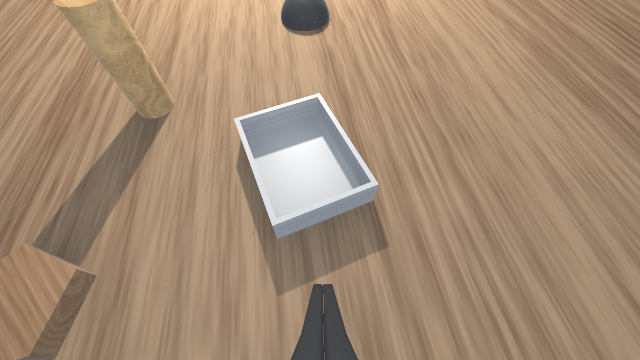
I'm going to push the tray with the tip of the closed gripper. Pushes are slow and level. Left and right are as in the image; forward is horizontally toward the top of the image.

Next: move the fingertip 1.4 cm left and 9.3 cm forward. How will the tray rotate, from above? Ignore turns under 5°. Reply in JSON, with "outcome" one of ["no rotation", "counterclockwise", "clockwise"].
{"outcome": "no rotation"}

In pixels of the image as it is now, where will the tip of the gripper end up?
(304, 170)

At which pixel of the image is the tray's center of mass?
(301, 161)

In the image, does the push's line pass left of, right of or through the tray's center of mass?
Through it

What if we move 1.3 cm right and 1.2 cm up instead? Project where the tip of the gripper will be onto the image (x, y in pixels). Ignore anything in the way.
(346, 290)

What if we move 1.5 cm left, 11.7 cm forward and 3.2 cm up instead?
(302, 121)

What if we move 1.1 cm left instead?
(304, 294)
